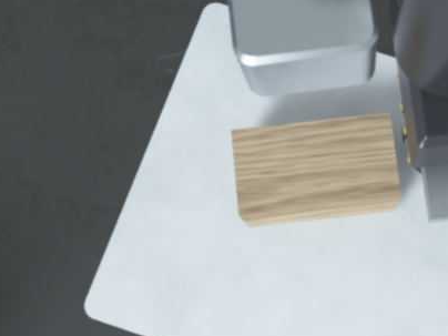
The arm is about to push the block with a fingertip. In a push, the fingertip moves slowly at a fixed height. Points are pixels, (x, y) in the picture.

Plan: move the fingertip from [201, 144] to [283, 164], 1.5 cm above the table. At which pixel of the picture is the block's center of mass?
[316, 172]

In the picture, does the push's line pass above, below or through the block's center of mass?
Through it

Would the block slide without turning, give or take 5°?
Yes
